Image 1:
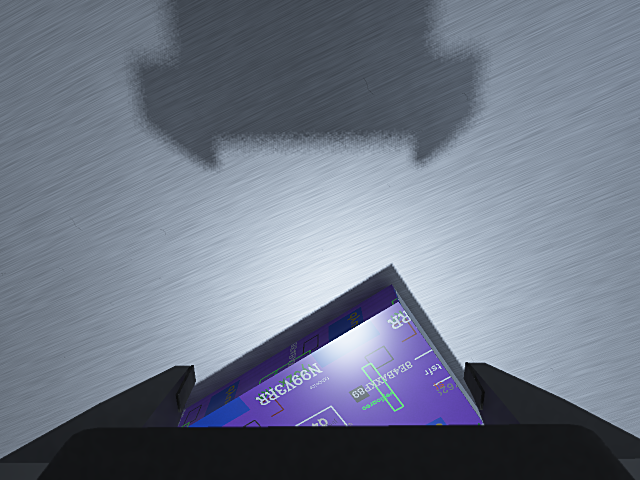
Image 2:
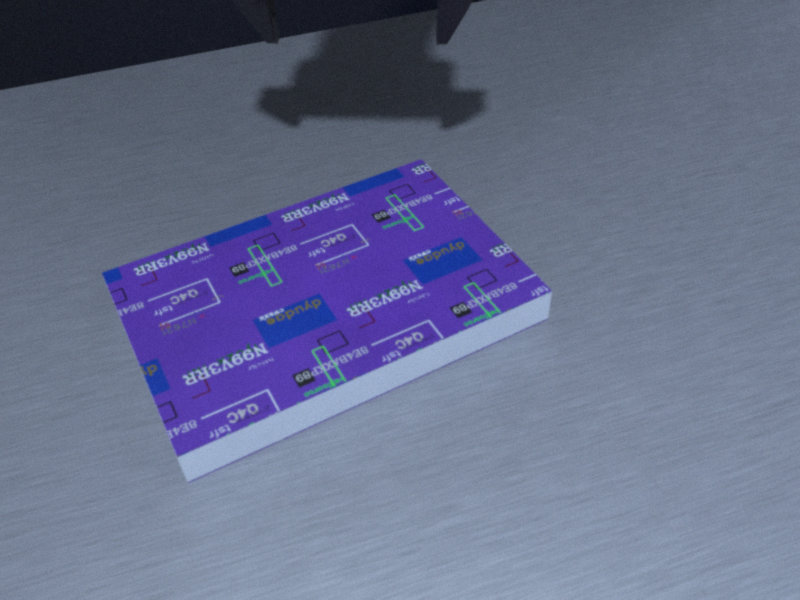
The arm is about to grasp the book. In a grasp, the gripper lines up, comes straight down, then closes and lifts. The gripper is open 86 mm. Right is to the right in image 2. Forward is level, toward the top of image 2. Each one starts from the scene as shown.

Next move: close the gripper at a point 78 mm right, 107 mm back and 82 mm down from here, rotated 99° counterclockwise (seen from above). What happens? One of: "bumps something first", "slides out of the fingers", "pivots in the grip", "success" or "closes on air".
slides out of the fingers

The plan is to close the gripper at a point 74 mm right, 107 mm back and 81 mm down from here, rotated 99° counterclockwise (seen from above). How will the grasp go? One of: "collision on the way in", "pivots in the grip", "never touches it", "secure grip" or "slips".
slips

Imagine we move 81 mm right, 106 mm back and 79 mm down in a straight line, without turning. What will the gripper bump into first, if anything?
The book

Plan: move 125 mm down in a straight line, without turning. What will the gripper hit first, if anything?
The table

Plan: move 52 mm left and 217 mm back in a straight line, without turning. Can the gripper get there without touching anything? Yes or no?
Yes

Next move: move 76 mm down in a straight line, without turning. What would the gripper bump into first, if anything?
Nothing

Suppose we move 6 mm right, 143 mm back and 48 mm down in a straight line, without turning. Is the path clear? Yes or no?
Yes
